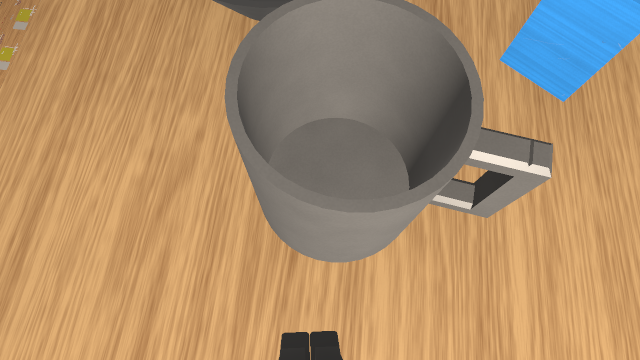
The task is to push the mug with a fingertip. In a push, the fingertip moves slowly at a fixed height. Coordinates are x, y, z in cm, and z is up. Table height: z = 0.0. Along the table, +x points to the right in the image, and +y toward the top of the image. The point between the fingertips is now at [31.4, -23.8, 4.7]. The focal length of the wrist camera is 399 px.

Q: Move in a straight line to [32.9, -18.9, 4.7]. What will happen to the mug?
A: It slides along with almost no turn.

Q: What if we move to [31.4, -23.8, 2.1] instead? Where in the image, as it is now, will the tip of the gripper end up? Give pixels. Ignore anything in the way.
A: [309, 340]

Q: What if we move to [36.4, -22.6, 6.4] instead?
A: [485, 297]

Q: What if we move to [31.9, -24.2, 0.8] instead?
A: [323, 348]

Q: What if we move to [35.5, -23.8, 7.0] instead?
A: [467, 344]

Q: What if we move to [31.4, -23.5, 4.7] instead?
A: [309, 330]
